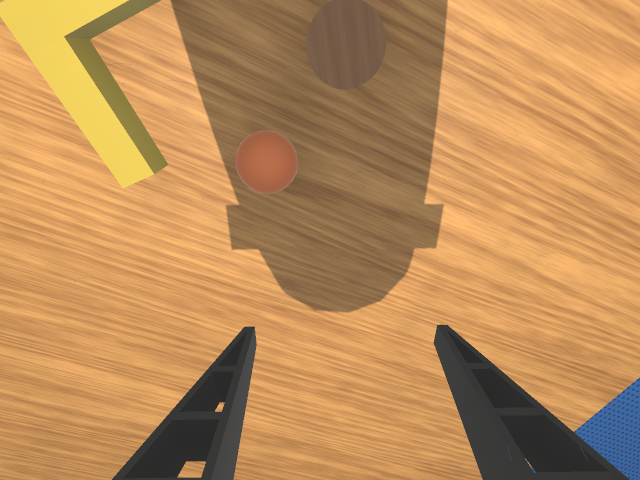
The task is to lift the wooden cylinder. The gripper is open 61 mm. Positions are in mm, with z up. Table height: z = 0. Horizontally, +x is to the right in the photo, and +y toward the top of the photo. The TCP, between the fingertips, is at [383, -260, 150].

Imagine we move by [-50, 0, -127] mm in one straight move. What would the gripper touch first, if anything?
Nothing
